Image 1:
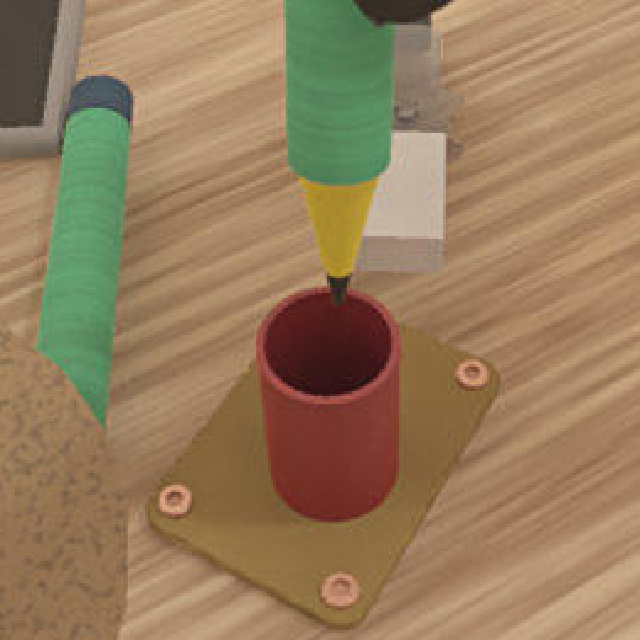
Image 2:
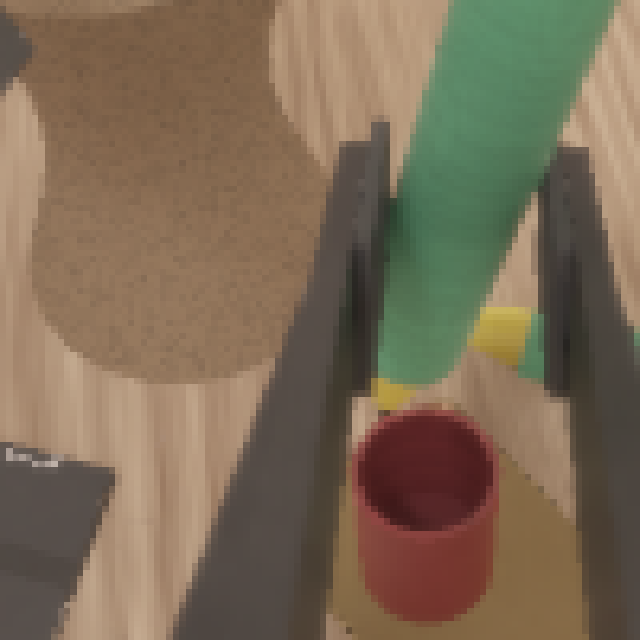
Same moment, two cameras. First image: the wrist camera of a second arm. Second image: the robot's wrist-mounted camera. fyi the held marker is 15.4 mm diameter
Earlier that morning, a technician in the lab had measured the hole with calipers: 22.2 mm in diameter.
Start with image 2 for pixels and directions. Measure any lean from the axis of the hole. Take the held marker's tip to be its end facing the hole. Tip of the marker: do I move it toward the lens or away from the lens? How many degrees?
Toward the lens, 6°
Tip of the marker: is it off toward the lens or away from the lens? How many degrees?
Away from the lens, 6°
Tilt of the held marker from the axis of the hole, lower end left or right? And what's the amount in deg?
10° left
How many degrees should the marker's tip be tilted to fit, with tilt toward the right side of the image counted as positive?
10°
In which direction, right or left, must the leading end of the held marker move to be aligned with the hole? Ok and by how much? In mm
7 mm right
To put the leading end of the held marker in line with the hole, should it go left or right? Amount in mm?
7 mm right
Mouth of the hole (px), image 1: [328, 342]
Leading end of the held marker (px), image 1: [338, 301]
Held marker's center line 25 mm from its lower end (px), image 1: [339, 171]
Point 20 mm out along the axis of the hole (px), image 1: [324, 268]
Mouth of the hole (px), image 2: [425, 471]
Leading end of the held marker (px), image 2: [381, 414]
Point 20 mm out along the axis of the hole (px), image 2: [424, 413]
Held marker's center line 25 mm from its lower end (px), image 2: [407, 344]
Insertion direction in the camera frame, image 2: [-0.01, 0.68, 0.73]
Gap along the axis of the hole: 19 mm
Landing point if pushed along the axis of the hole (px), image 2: [384, 470]
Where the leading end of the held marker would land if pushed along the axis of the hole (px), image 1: [341, 373]
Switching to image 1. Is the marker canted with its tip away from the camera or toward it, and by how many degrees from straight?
Tip toward the camera, 12°
